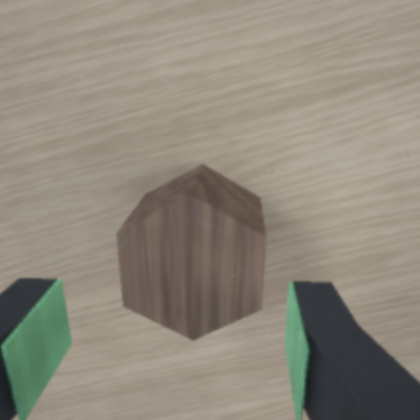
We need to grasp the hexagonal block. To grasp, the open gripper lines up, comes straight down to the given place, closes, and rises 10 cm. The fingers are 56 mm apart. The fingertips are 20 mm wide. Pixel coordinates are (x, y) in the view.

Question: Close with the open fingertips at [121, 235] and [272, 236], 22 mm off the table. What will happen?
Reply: It's held firmly, and lifts cleanly.
